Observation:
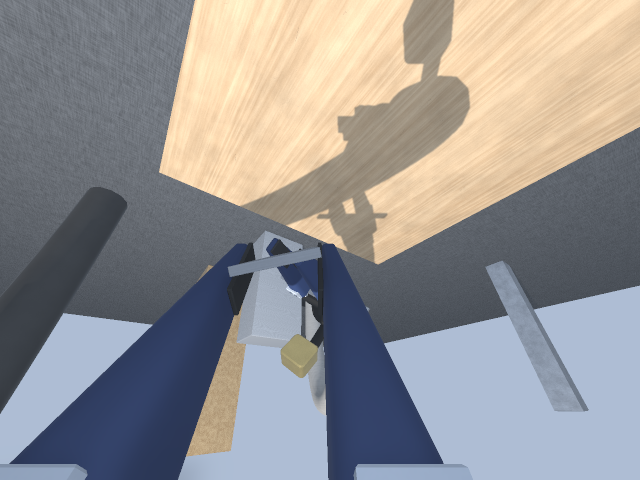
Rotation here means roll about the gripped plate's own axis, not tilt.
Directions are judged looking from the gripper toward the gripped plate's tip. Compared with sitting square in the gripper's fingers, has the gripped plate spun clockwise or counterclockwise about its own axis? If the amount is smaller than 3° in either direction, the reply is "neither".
Counterclockwise
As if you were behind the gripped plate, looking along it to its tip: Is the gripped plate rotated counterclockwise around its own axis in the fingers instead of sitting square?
Yes
